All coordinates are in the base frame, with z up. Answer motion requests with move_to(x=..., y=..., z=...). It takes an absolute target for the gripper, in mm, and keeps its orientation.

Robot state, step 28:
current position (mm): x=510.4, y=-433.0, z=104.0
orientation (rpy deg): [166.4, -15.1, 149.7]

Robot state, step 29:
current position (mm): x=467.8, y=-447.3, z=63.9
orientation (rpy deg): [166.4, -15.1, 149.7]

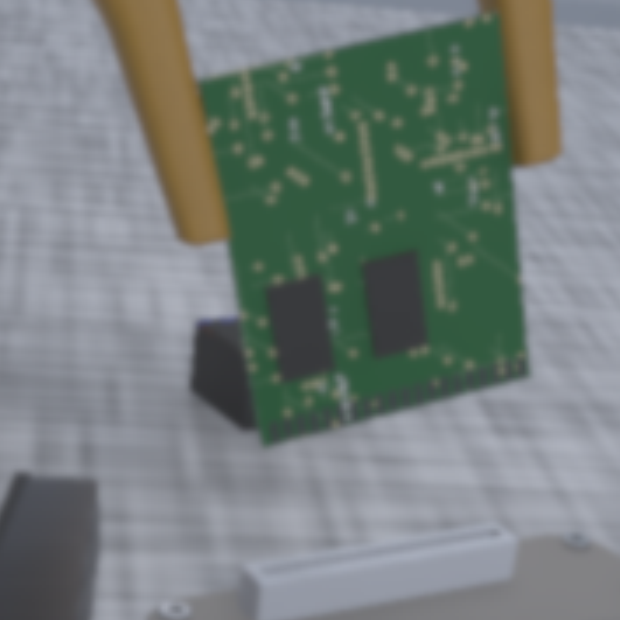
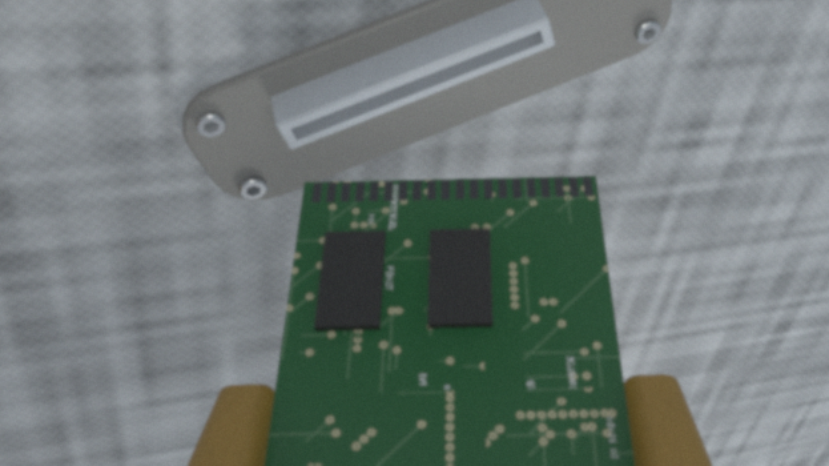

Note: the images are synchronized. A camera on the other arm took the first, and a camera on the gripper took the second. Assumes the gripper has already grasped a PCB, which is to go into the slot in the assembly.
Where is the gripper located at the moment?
x=467.8, y=-447.3, z=63.9
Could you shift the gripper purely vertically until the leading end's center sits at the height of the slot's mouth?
move_to(x=467.8, y=-447.3, z=41.4)
